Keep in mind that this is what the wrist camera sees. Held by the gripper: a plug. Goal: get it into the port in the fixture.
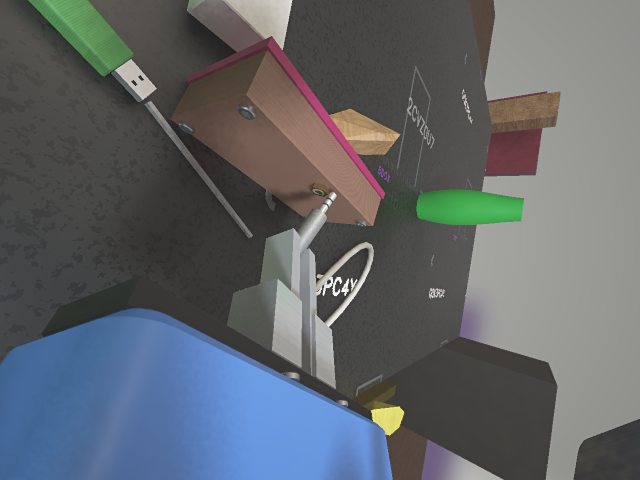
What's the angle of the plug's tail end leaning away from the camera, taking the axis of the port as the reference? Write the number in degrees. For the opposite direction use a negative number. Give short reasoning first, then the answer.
If it were straight, the plug would be seen about 67° from end-on
It's seen about 59° from end-on
Its tail end leans 67 - 59 = 8° toward the camera, so its leading end points away from the camera
Answer: -8
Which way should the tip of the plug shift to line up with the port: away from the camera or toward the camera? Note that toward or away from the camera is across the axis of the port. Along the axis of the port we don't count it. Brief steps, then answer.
Leading end at [334, 193], port at [318, 192]
Gap along the axis ≈ 0.5 mm
Pushed straight in, it lands at [334, 193]
Its miss has a component of 4.5 px toward the camera
Scale that way ≈ 0.77 px/mm
Offset = 4.5 / 0.77 = 5.8 mm
Answer: away
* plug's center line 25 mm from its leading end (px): [307, 231]
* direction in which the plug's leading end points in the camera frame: [0.51, -0.77, 0.38]
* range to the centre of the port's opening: 14.6 cm
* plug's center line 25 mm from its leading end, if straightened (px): [318, 239]
